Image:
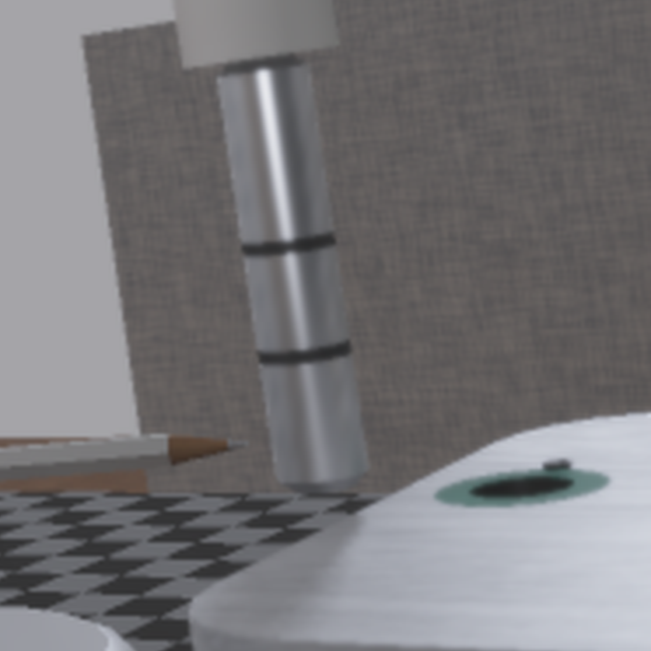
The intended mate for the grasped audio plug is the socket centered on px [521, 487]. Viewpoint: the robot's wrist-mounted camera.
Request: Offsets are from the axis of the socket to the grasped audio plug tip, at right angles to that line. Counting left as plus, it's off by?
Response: 13.0 mm
